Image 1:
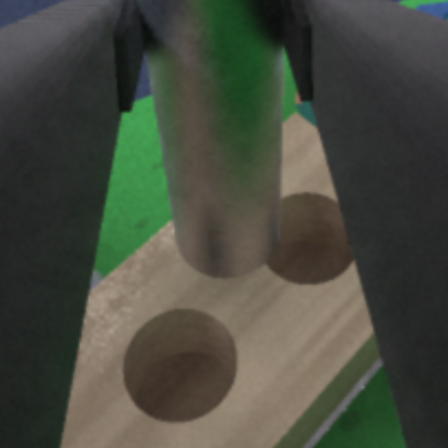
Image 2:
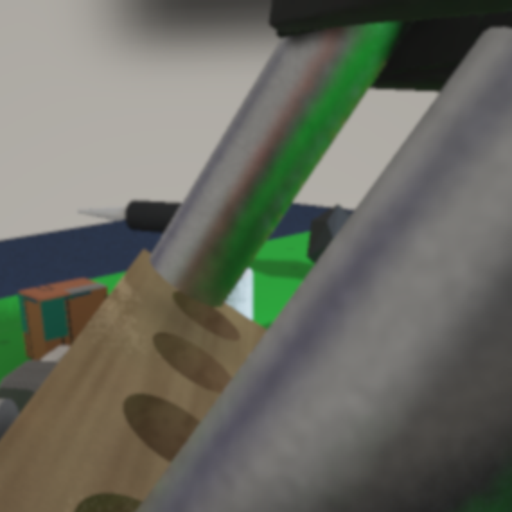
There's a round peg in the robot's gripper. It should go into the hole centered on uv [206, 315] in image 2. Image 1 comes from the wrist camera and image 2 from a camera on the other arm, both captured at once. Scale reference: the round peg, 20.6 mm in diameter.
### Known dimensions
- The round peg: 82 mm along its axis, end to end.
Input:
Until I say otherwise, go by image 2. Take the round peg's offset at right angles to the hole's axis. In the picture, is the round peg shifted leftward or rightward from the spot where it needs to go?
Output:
It's shifted leftward.

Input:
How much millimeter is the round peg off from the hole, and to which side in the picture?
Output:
8.8 mm to the left

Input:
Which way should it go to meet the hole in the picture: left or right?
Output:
Right

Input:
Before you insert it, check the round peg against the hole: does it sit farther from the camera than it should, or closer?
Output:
Closer

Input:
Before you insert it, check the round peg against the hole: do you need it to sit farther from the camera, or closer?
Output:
Farther
